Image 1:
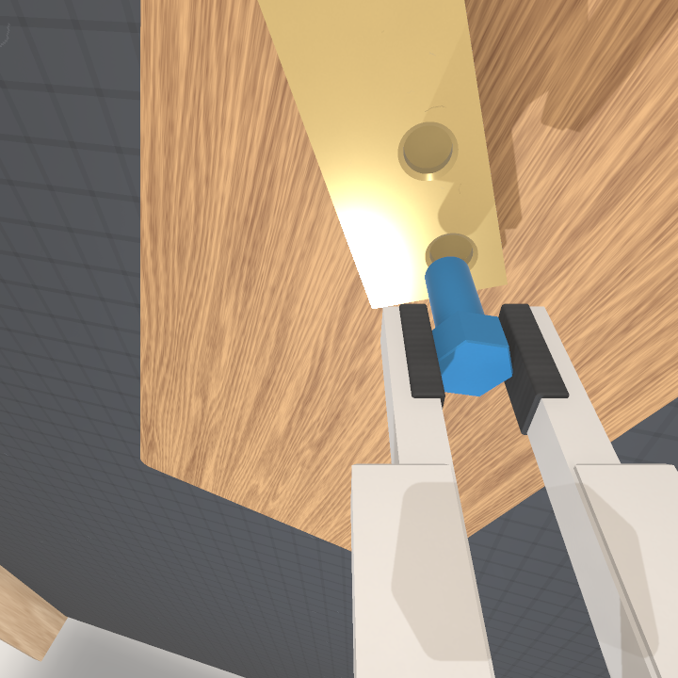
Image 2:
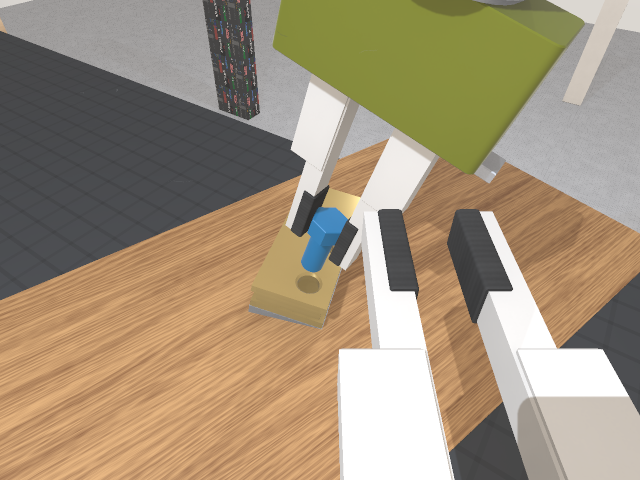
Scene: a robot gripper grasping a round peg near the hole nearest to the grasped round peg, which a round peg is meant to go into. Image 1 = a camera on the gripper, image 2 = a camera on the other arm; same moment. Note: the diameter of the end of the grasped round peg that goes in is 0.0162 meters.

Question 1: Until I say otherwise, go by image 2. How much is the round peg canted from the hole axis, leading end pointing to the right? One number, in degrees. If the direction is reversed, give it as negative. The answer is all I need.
-7

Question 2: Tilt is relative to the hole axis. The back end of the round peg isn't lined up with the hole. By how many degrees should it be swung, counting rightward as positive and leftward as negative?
-7°

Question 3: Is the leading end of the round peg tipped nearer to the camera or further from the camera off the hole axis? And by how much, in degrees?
3° further

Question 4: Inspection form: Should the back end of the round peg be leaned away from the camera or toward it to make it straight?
The back end should be leaned 3° away from the camera.

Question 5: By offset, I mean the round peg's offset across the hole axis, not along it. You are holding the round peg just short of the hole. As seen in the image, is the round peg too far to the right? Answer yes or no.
No

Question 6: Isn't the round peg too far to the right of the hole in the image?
No

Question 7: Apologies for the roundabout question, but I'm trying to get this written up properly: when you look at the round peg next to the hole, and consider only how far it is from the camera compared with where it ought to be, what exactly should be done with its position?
Move it closer to the camera

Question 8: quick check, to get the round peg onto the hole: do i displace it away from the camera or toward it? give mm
toward the camera, 3.8 mm

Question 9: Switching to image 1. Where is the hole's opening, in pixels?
(451, 256)

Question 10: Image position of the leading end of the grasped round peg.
(447, 275)

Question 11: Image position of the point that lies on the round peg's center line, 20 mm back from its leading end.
(456, 310)

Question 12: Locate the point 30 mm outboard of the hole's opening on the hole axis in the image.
(453, 302)

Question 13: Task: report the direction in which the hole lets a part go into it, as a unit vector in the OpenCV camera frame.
[0.14, -0.67, 0.73]

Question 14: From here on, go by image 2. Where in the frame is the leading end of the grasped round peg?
(311, 263)

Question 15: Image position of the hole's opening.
(308, 282)

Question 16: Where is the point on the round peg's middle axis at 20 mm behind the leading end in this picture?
(319, 246)

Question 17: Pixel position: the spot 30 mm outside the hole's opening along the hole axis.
(314, 255)

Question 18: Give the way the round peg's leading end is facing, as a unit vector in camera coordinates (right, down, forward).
[-0.27, 0.61, 0.74]

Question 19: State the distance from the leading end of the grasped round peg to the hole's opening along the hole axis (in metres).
0.0179

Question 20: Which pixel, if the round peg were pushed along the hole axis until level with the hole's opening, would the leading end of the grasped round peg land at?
(308, 278)

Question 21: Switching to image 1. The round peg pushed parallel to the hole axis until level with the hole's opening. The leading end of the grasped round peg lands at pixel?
(446, 249)

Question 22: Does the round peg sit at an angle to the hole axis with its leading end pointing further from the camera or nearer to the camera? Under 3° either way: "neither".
neither
